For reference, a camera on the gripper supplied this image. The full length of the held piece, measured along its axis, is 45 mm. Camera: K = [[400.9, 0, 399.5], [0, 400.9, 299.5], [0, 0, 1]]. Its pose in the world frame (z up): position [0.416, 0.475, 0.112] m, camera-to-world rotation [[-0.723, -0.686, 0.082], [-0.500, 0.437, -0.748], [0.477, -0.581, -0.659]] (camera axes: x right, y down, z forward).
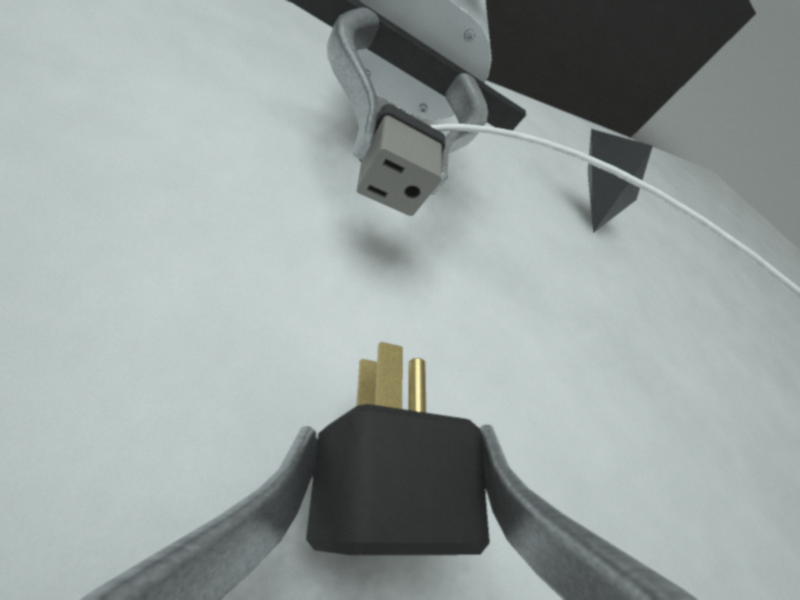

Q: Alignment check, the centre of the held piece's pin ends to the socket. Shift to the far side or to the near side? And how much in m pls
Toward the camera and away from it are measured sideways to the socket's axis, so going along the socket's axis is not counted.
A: near side, 0.0024 m

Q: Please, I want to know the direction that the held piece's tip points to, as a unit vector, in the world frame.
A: [0.62, -0.76, 0.18]

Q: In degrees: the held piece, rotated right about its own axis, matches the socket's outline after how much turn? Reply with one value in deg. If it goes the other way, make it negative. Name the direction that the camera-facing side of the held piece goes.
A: 2

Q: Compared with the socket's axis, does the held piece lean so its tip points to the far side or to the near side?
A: near side

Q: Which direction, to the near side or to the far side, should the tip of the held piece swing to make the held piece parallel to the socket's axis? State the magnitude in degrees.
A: far side, 4°

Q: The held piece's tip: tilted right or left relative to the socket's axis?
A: left

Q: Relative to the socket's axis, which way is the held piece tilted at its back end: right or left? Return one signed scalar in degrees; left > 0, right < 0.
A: -2

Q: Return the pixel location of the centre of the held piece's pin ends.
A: [397, 356]

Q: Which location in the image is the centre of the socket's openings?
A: [398, 185]

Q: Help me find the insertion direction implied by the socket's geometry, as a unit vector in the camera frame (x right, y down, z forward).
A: [0.05, -0.83, 0.56]

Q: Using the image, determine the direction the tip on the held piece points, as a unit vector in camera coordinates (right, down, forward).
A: [0.02, -0.86, 0.50]

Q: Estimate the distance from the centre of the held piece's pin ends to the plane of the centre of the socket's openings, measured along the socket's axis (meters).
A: 0.0657 m

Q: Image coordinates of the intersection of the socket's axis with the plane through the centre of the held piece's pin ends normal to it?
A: [384, 351]

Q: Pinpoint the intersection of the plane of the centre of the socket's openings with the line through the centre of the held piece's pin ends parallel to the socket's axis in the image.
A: [408, 191]

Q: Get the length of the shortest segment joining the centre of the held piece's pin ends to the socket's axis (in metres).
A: 0.0045 m
